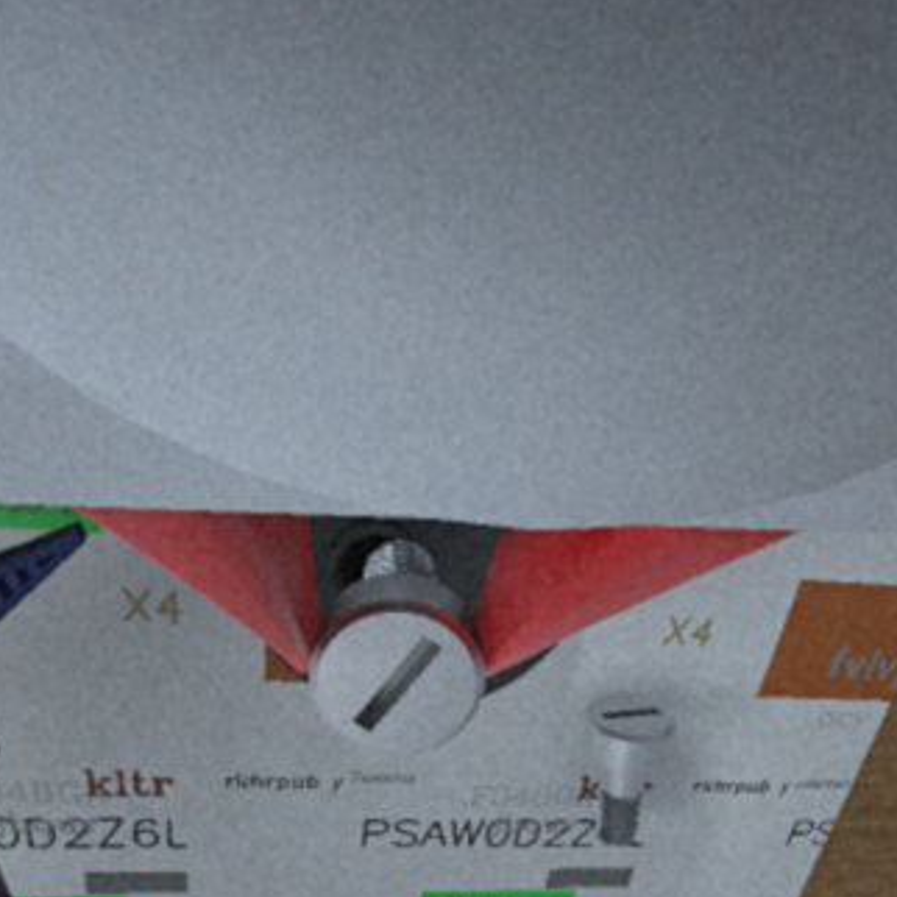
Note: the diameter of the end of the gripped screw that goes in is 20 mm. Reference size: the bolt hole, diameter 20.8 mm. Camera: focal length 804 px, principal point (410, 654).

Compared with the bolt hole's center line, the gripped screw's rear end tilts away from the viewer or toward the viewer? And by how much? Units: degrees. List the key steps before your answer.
If it were straight, the gripped screw would be seen about 24° from end-on
It's seen about 20° from end-on
Its rear end leans 24 - 20 = 4° toward the viewer, so its tip points away from the viewer
=> Toward, 4°
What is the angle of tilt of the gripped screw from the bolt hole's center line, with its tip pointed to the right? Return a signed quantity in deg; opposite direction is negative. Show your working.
Tip at (400, 571)
50 mm back along its center line: (398, 646)
If it were straight, that would be at (427, 655)
The difference has a component of 25.6 px to the left
At about 4.25 px/mm, that's 25.6 / 4.25 = 6.0 mm
Its rear end leans asin(6.0 / 50) = 7° that way, so its tip points to the right
=> 7
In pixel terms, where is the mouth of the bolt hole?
(376, 571)
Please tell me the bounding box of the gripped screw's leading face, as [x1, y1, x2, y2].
[369, 541, 431, 600]
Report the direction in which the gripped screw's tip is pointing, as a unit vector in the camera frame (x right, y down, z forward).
[0.00, -0.44, 0.90]
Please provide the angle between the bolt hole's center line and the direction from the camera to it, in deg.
24°
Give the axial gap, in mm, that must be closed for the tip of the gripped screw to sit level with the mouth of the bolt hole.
1.4 mm
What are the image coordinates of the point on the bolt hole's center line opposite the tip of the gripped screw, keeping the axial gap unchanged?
(376, 573)
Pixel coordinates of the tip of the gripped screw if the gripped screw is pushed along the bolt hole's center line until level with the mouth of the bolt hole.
(400, 569)
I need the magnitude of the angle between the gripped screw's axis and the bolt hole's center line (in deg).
8°
